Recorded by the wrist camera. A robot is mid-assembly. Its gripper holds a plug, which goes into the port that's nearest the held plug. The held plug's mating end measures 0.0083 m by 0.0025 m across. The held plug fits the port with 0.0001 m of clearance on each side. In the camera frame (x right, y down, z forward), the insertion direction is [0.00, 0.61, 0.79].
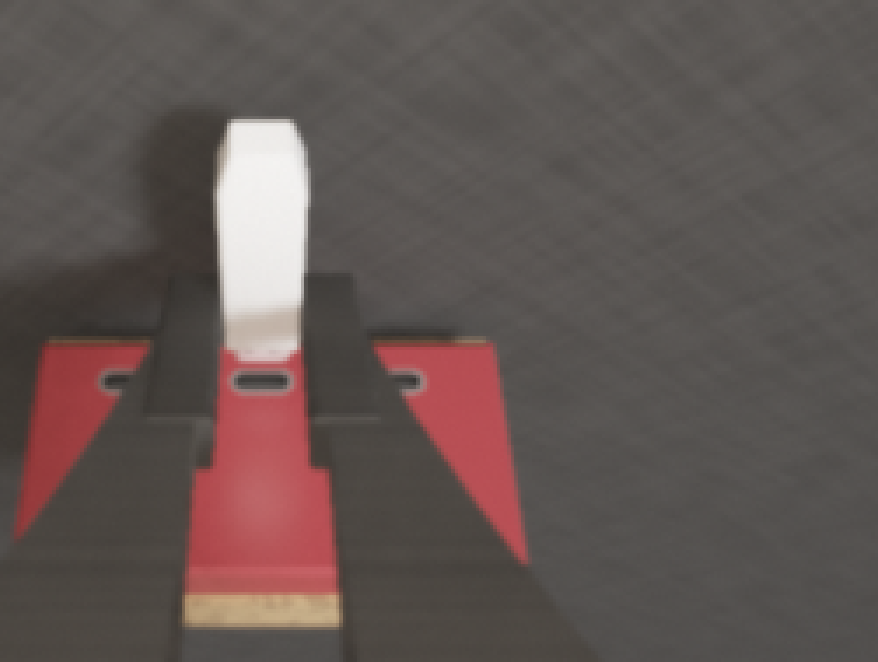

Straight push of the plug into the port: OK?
Yes. It's lined up and straight, so guide it straight in.
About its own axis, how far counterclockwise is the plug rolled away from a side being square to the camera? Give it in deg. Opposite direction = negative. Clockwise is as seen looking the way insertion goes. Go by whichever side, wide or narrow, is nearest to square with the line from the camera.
0
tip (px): (261, 354)
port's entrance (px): (261, 381)
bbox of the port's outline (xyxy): [235, 373, 288, 389]
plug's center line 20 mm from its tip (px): (261, 279)
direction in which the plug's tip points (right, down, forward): [0.00, 0.61, 0.80]
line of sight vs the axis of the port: 30°
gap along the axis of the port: 8 mm
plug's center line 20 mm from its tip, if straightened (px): (261, 278)
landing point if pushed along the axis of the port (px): (261, 380)
